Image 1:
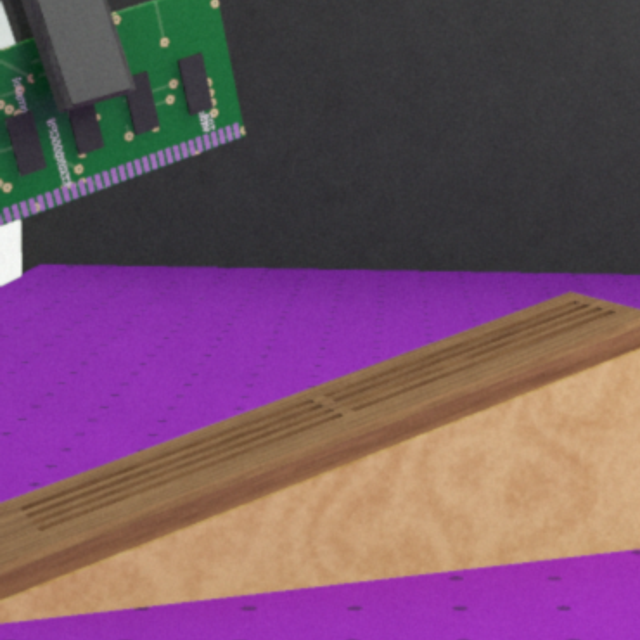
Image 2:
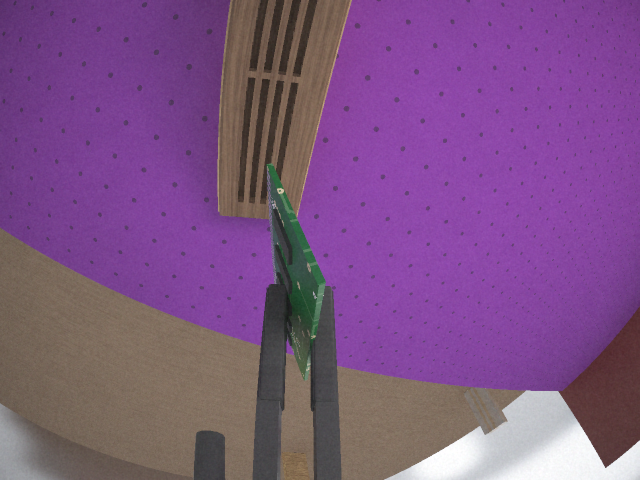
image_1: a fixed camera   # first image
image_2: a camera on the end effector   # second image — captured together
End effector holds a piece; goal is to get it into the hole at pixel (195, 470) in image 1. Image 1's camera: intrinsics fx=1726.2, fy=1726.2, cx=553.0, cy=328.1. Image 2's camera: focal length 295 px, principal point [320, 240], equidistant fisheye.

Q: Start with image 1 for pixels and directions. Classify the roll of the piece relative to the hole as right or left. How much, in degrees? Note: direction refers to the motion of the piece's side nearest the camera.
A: right, 8°
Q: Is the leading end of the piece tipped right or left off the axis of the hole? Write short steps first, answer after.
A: Leading end at [103, 188]
10 mm back along its center line: [92, 147]
If it were straight, that would be at [89, 145]
The difference has a component of 2.4 px right
At about 4.56 px/mm, that's 2.4 / 4.56 = 0.5 mm
Its rear end leans asin(0.5 / 10) = 3° that way, so its leading end points left
Answer: left
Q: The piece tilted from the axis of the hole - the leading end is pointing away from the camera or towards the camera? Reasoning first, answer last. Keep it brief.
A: If it were straight, the piece would be seen about 83° from end-on
It's seen about 68° from end-on
Its rear end leans 83 - 68 = 15° towards the camera, so its leading end points away from the camera
Answer: away
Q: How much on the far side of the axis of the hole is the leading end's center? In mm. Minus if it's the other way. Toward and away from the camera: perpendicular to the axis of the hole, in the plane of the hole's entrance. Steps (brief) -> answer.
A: Image 1: leading end at [103, 188], hole at [195, 470]
Image 2: leading end at [273, 251], hole at [282, 150]
Let g be the gap along the axis, d the offset away from image 1's camera, and s the offset to the right in image 1
s ≈ -1.0 mm
In image 1 it looks 67.3 mm out along the axis: 0.96 g + 0.29 d = 67.3
In image 2 it looks -3.6 mm across the axis (right is positive): -0.94 d + 0.34 s = -3.6
Solving: g = 69.1 mm, d = 3.5 mm
Answer: 3.5
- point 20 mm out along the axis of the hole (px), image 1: [171, 391]
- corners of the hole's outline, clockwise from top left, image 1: [36, 527], [338, 413], [343, 415], [40, 531]
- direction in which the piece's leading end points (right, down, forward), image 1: [0.10, 0.87, 0.49]
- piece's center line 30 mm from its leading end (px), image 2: [301, 327]
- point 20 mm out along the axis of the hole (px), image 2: [282, 171]
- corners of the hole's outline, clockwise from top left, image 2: [291, 82], [298, 83], [276, 205], [270, 204]
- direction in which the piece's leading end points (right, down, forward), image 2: [-0.36, -0.73, 0.58]
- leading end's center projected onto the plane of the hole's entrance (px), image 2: [275, 150]
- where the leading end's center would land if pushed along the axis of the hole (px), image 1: [190, 467]
